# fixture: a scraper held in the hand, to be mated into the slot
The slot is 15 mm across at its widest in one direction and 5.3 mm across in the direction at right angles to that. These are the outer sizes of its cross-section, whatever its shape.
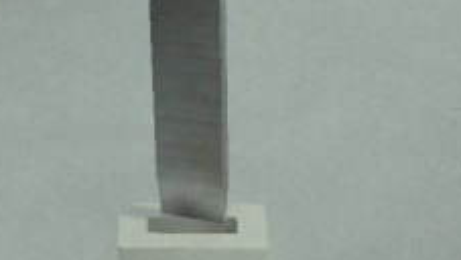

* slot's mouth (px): x=192, y=225
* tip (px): x=193, y=216
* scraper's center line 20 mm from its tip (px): x=190, y=106
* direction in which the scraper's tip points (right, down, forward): [0.06, 0.88, 0.47]
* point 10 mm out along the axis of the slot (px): x=193, y=172
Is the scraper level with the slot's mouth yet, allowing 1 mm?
yes
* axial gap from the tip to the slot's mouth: 0 mm
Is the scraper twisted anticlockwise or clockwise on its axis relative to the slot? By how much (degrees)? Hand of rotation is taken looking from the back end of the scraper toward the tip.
clockwise, 25°
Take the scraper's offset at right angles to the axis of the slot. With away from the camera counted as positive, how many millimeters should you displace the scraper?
-2 mm
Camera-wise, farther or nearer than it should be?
Farther
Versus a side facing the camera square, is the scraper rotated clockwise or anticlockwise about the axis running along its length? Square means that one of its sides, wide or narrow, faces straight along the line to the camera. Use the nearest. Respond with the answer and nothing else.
clockwise
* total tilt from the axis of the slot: 3°
